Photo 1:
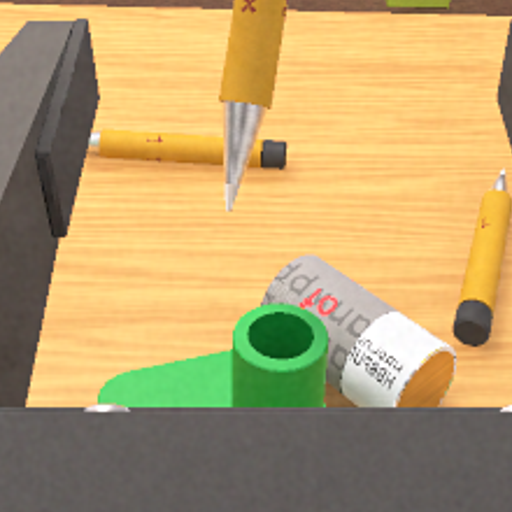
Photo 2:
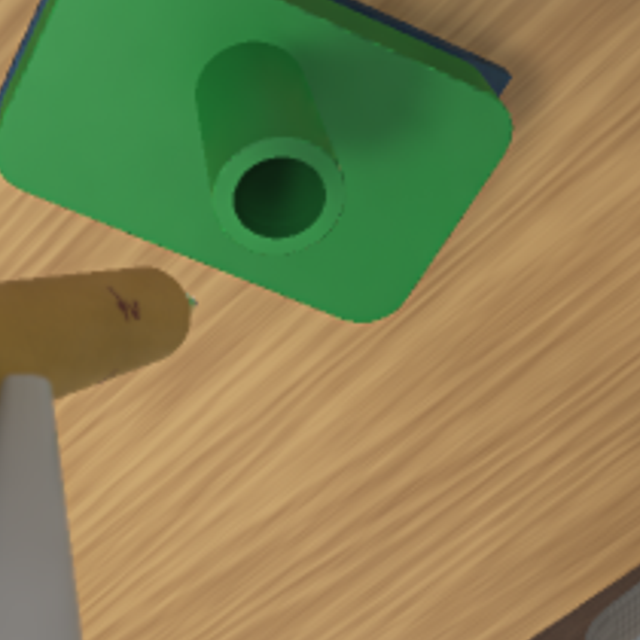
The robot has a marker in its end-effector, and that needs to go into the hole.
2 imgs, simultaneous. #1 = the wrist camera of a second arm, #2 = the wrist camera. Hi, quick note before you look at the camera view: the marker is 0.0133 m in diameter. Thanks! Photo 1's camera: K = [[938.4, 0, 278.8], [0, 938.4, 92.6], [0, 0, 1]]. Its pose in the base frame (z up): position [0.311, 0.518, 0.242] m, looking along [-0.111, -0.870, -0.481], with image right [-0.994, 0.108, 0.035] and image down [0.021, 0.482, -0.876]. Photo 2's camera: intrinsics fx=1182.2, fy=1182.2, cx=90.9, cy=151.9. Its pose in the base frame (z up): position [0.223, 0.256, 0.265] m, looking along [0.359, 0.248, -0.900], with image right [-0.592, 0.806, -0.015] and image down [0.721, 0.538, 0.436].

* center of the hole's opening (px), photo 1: [280, 335]
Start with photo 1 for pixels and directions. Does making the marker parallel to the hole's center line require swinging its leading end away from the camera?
yes
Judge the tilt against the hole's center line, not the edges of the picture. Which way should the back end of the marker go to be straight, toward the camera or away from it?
Toward the camera, by 34°.
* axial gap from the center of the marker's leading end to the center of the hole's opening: 30.1 mm
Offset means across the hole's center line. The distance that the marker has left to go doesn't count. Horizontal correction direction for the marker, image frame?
right
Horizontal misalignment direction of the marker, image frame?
left
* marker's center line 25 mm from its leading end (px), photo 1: [243, 110]
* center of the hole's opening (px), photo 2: [279, 198]
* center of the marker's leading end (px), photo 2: [193, 303]
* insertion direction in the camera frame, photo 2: [0.01, -0.44, 0.90]
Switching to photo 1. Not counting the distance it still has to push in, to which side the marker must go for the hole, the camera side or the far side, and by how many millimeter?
To the camera side, 10.8 mm.
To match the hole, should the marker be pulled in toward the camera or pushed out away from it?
Pulled in
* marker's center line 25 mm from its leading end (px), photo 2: [147, 313]
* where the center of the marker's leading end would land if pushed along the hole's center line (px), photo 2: [183, 212]
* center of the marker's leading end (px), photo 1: [228, 210]
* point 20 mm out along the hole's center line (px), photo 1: [283, 272]
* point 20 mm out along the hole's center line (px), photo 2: [294, 255]
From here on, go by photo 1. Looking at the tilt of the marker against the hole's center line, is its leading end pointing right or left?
left
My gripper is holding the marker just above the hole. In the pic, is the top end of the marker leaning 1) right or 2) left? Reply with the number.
1
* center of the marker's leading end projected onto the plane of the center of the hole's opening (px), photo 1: [227, 304]
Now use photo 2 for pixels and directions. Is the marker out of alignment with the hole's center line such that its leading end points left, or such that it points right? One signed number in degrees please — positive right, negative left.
13
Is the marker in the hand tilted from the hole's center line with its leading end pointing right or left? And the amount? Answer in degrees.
right, 13°
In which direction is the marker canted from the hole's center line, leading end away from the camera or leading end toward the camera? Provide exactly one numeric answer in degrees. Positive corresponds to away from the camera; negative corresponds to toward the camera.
32
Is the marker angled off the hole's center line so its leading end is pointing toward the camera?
no
